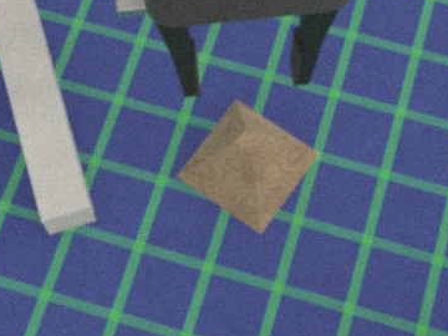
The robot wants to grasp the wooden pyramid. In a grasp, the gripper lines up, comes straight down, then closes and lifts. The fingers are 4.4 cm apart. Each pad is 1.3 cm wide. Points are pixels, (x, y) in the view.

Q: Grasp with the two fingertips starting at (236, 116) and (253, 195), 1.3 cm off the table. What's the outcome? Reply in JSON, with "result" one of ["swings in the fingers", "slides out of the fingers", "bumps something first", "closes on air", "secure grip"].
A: {"result": "bumps something first"}
